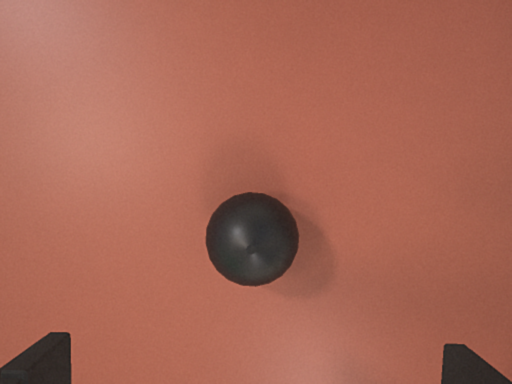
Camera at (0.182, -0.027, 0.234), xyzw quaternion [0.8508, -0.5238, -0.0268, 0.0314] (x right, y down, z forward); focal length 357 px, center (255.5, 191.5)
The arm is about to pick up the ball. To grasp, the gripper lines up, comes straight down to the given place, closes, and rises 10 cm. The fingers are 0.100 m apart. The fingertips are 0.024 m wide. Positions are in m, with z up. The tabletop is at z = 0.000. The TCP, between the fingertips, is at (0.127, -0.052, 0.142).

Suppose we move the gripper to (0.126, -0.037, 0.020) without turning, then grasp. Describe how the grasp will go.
It's held firmly, and lifts cleanly.
